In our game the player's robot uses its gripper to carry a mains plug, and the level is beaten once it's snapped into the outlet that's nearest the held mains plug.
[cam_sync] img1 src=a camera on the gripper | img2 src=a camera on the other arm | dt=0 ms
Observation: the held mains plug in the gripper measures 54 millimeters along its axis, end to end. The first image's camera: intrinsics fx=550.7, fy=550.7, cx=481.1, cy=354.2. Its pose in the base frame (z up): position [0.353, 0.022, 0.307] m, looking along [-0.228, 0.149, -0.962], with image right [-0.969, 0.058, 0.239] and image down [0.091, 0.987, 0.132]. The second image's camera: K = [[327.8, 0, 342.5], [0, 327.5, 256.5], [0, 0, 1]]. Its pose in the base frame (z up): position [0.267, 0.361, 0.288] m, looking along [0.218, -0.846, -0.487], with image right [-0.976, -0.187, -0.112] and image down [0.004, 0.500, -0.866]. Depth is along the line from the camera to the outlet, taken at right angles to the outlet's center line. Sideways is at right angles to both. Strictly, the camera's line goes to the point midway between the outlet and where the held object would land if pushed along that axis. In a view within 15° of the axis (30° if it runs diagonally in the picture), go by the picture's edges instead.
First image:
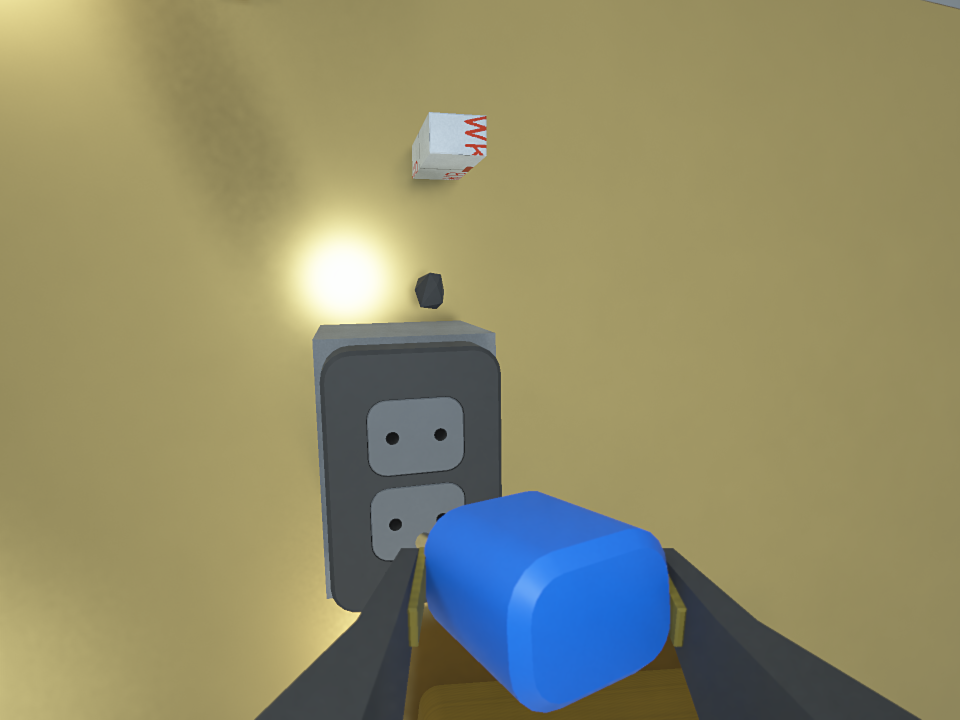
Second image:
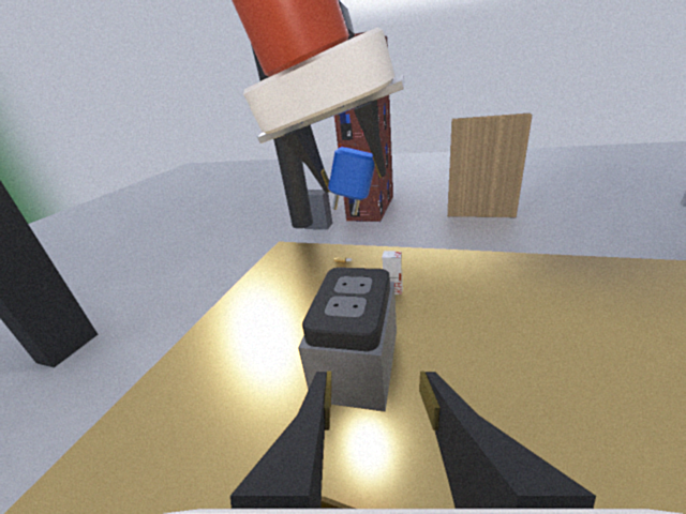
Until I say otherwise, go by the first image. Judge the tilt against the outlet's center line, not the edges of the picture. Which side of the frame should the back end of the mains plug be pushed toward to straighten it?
Left

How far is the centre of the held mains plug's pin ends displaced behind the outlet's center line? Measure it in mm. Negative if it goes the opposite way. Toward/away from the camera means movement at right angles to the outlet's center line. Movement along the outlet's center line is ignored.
2
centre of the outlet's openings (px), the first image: (416, 436)
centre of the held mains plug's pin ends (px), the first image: (457, 532)
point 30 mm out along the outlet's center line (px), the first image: (427, 460)
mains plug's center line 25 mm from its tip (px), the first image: (511, 564)
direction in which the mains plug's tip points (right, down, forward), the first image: [-0.50, 0.00, 0.87]
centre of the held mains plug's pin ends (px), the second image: (344, 212)
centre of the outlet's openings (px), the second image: (353, 284)
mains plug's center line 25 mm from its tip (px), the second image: (349, 185)
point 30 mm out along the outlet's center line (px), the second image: (350, 259)
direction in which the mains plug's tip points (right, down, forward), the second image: [-0.19, 0.88, 0.44]
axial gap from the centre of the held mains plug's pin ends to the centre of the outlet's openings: 82 mm
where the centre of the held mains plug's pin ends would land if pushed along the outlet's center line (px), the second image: (353, 285)
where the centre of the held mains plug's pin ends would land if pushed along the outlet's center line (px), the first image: (416, 440)

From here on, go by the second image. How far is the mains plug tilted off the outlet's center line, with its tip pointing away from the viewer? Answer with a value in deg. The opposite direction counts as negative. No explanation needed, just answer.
-2

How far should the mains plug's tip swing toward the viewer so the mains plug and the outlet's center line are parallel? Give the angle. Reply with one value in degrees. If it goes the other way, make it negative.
-2

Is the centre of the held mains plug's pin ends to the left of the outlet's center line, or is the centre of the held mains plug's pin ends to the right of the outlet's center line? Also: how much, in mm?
0 mm

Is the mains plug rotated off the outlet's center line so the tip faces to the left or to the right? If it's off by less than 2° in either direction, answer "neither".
left

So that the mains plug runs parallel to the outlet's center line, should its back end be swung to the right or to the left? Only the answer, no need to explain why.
left
